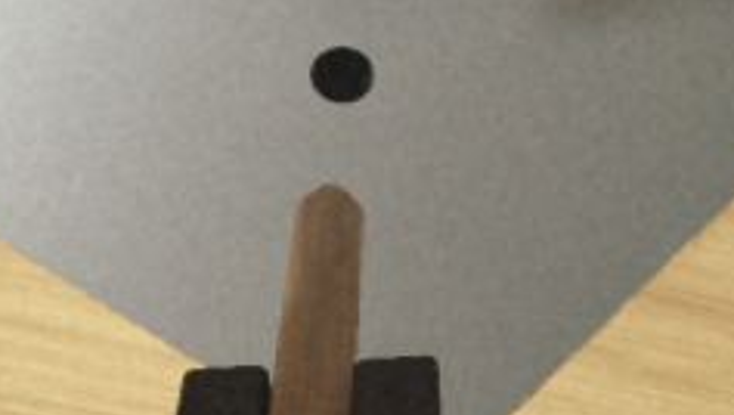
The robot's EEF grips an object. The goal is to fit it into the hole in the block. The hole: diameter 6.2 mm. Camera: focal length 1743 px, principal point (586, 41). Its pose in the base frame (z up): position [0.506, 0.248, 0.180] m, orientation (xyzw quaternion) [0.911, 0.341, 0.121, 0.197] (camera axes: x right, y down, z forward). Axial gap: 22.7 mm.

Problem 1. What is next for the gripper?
It's lined up and straight, so push it straight in.
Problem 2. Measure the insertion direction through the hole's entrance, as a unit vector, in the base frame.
[0.00, 0.00, -1.00]
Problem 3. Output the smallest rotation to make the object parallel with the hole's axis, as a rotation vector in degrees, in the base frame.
[0, 0, 0]
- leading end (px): (330, 197)
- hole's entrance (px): (342, 75)
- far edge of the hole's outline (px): (340, 103)
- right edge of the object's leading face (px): (347, 198)
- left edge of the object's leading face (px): (314, 196)
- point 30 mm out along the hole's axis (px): (328, 244)
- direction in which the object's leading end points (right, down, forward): [-0.08, -0.44, 0.89]
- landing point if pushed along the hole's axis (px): (341, 75)
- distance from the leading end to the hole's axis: 0.01 cm
